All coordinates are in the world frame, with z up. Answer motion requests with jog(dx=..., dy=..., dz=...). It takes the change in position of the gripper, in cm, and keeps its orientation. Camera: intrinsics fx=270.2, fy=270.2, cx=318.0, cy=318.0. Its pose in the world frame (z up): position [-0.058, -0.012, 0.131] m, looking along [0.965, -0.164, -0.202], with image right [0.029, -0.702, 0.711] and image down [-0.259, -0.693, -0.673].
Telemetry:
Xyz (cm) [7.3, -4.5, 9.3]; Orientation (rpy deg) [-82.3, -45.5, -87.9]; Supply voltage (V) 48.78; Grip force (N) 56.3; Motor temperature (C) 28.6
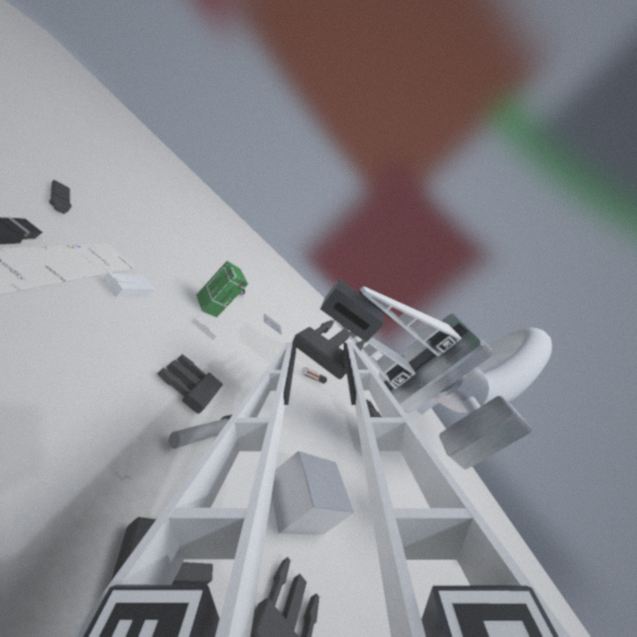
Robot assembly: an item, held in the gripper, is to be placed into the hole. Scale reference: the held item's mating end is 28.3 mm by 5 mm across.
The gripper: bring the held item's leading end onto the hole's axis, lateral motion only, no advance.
jog(dx=0.0, dy=-0.2, dz=0.0)
